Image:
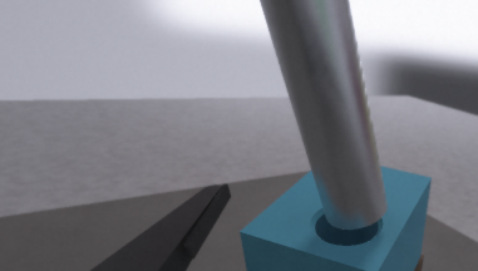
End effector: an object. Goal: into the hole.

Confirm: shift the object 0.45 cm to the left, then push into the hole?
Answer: Not yet. Swing the object's back end 12 degrees to the right, pivoting on its tip. Then make that move, and push it straight in.
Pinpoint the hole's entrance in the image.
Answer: (346, 222)
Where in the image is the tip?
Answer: (357, 211)
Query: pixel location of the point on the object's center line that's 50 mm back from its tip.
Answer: (331, 104)
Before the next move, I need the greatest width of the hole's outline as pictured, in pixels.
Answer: 64 px
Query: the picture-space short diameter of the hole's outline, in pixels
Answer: 38 px
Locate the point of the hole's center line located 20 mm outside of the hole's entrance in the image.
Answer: (347, 184)
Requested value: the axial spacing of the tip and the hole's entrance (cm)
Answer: 0.59 cm
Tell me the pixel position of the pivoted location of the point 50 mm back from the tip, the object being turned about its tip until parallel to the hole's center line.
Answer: (359, 101)
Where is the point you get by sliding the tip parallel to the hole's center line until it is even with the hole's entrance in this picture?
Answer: (357, 222)
